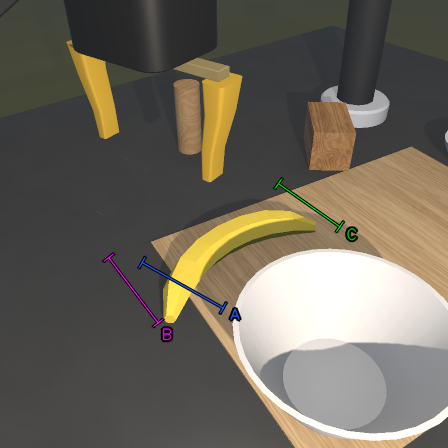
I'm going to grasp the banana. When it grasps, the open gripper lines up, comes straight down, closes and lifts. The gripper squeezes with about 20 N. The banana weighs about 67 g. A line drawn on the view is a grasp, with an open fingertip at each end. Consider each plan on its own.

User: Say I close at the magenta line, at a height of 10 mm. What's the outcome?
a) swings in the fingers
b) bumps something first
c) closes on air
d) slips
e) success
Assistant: c

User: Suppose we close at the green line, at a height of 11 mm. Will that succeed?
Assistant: No.
